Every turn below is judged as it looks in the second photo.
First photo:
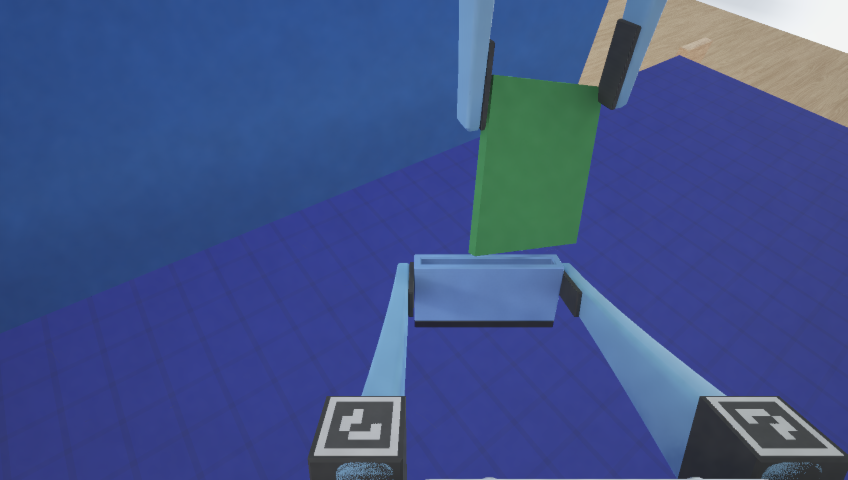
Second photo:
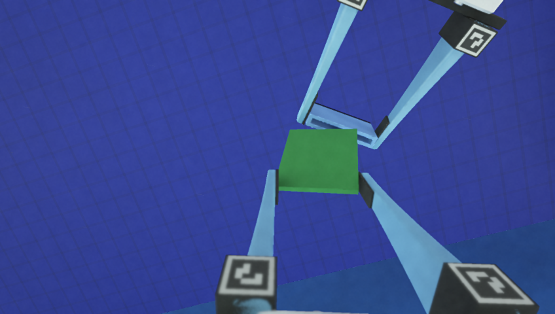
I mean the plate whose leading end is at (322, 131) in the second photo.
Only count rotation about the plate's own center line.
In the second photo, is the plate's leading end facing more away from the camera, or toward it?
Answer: Away

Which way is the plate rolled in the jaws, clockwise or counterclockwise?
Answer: Counterclockwise

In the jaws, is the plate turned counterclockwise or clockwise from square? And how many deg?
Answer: 11° counterclockwise
